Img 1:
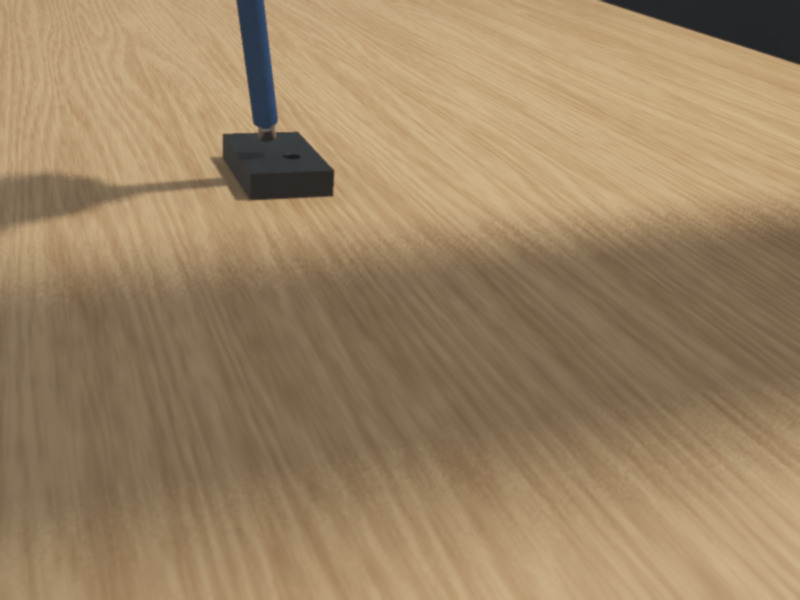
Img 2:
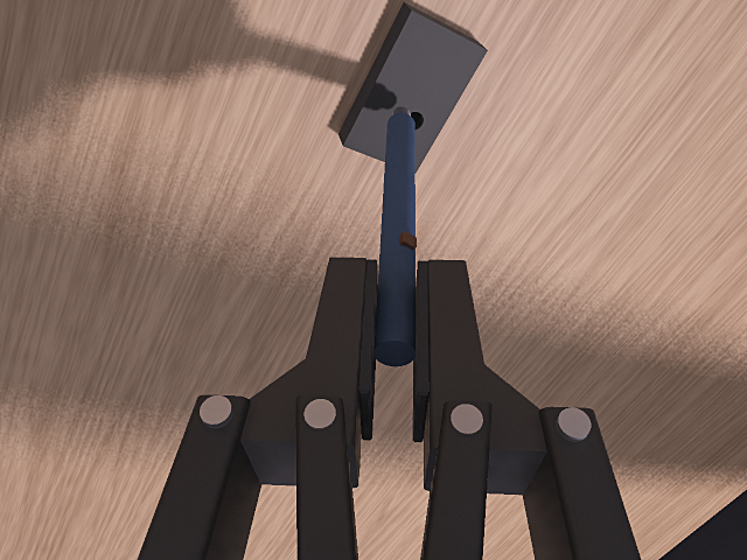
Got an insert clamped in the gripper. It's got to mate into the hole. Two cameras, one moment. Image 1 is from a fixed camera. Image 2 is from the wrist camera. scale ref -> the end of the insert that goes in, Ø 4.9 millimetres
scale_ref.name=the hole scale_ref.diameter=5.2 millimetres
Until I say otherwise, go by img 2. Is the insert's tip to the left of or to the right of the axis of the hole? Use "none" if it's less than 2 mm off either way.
left
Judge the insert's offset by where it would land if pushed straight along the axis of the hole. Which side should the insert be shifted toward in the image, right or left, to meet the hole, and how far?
Right, 5.1 mm
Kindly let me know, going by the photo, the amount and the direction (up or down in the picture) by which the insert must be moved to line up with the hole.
Down, 4.7 mm
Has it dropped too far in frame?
No
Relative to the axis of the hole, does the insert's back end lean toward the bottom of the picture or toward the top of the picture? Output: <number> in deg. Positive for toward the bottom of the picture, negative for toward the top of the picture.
6
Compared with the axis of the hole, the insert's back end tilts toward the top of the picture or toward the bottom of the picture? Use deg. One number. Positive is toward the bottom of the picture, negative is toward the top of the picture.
6
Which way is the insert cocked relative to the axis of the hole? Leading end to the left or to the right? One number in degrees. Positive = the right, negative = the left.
15
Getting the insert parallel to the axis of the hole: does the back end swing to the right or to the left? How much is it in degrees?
right, 15 degrees
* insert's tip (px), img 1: (267, 137)
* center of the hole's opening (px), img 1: (291, 156)
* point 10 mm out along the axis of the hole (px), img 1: (292, 122)
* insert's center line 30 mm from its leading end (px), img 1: (255, 40)
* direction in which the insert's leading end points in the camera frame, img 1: [0.02, 0.75, 0.66]
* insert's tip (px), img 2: (401, 114)
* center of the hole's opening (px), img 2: (414, 121)
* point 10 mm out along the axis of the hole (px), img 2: (424, 137)
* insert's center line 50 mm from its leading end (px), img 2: (397, 240)
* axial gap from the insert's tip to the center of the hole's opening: 5.3 mm
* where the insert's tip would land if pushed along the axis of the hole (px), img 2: (396, 106)
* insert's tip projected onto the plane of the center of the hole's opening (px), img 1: (267, 155)
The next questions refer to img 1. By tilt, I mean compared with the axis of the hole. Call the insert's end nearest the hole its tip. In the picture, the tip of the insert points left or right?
right
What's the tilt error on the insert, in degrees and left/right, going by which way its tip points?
7° right
